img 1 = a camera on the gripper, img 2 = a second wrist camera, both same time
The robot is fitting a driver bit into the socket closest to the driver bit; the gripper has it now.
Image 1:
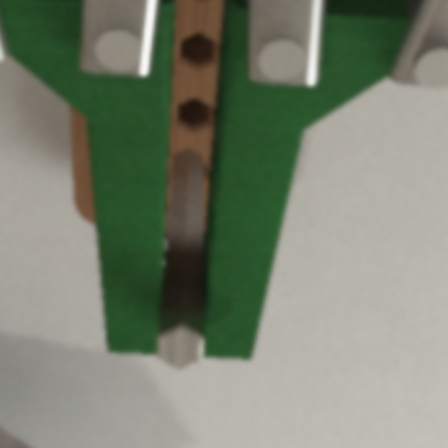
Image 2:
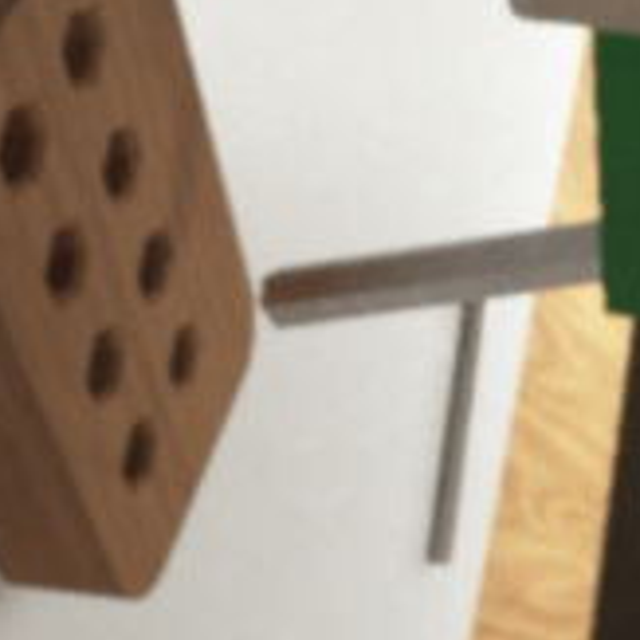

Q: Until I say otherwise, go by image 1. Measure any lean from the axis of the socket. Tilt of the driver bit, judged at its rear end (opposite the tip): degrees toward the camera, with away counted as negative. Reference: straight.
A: 21°
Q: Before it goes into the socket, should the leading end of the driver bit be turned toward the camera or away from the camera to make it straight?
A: toward
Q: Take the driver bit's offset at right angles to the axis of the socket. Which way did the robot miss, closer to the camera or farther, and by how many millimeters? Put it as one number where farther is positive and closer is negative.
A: +2 mm
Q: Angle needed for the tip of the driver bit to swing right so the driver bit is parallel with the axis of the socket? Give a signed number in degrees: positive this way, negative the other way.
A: 0
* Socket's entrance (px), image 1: [193, 114]
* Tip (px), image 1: [187, 163]
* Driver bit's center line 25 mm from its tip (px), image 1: [185, 214]
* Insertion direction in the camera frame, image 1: [0.02, -0.73, 0.68]
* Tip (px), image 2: [274, 298]
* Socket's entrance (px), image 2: [155, 267]
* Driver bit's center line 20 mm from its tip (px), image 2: [456, 271]
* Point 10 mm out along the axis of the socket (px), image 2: [256, 278]
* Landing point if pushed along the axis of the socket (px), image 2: [157, 285]
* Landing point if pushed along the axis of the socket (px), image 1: [189, 123]
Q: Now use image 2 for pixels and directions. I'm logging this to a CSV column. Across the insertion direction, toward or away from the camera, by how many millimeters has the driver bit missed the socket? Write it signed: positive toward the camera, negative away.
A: -1
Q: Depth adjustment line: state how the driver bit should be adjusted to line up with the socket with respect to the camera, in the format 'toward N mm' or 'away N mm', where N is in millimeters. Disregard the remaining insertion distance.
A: toward 1 mm
